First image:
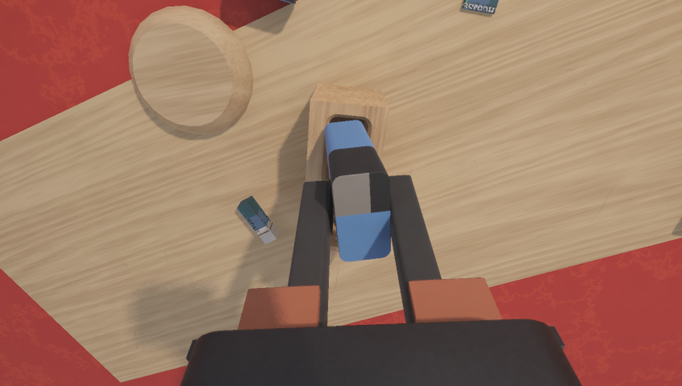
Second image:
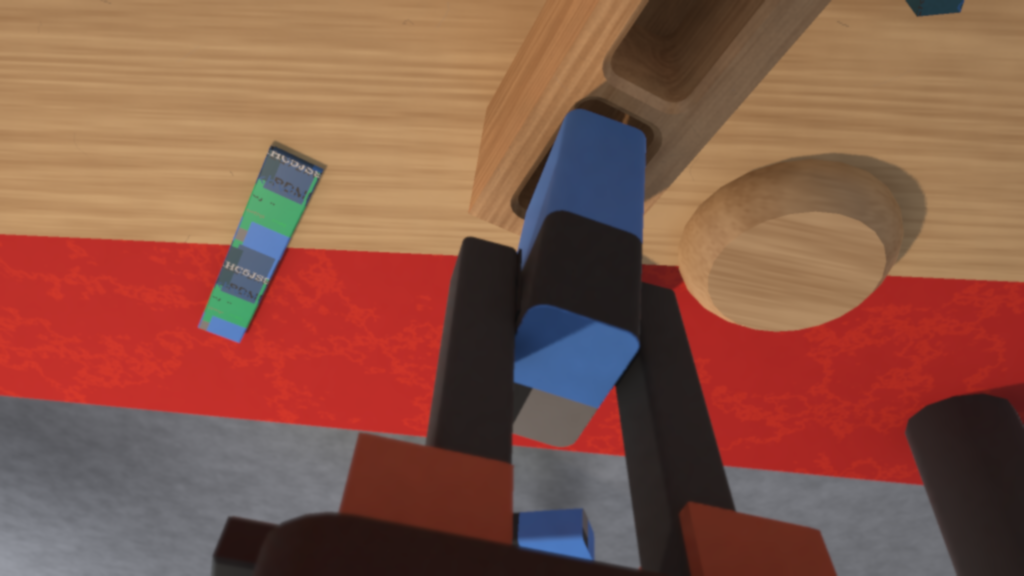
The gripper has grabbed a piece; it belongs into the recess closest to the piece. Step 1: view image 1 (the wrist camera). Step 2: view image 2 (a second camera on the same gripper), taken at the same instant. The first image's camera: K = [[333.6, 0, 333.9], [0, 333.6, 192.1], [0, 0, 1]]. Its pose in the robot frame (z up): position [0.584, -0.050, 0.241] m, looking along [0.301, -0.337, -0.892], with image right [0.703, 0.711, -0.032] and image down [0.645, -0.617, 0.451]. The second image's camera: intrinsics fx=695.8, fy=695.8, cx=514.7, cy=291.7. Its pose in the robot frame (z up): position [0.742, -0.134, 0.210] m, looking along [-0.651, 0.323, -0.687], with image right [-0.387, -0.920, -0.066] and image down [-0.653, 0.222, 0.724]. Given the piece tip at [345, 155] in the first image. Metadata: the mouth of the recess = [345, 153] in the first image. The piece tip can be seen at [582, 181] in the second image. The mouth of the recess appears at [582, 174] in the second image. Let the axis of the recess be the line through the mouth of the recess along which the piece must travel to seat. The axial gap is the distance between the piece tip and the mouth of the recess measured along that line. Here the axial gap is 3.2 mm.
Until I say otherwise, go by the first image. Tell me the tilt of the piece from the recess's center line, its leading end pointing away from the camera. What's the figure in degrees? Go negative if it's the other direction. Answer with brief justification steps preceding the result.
If it were straight, the piece would be seen about 20° from end-on
It's seen about 22° from end-on
Its back end leans 22 - 20 = 2° farther from the camera, so its leading end points closer to the camera
Answer: -2
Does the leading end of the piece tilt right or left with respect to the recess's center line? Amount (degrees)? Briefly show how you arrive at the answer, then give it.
Leading end at [345, 155]
50 mm back along its center line: [356, 196]
If it were straight, that would be at [345, 195]
The difference has a component of 11.1 px right
At about 2.26 px/mm, that's 11.1 / 2.26 = 4.9 mm
Its back end leans asin(4.9 / 50) = 6° that way, so its leading end points left
Answer: 6 degrees left
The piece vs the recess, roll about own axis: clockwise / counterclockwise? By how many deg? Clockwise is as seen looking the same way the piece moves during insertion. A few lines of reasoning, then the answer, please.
Across its leading end, its midline runs from [327, 157] to [364, 153]
Matched to the recess, that would run from [327, 154] to [364, 156]
So it's rolled about 10° counterclockwise
Answer: 10 degrees counterclockwise
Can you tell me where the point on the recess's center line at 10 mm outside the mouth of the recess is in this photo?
[345, 159]
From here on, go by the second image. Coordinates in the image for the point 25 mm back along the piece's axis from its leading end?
[573, 239]
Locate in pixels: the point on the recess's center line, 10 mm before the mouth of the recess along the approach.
[582, 197]
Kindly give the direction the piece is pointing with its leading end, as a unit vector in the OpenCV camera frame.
[0.15, -0.68, 0.71]
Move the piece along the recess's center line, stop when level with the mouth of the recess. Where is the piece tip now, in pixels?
[582, 173]
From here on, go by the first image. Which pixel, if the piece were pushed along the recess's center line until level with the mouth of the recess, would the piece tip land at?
[345, 153]
